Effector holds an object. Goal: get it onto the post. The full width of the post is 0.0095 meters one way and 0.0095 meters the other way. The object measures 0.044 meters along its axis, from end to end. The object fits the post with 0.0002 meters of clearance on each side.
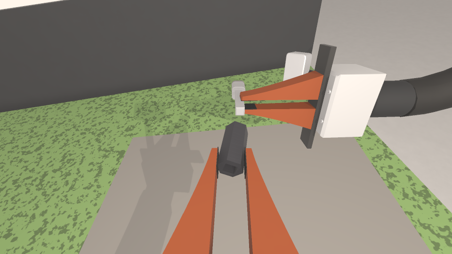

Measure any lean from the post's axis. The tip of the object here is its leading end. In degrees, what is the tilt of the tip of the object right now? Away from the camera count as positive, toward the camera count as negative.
-12.7°
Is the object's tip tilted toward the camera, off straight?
Yes.
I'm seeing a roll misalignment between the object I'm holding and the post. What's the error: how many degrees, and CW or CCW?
18.8° CW
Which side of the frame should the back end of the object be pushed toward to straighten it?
Right
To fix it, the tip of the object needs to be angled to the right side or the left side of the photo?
It needs to be angled to the left side.
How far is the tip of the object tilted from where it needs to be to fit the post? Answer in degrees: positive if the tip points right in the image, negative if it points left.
+9.2°
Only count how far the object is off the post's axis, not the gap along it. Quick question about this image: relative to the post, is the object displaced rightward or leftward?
It's displaced leftward.
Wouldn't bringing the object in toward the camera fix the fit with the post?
Yes
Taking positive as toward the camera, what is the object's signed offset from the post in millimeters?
-6.0 mm
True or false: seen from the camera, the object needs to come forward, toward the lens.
True
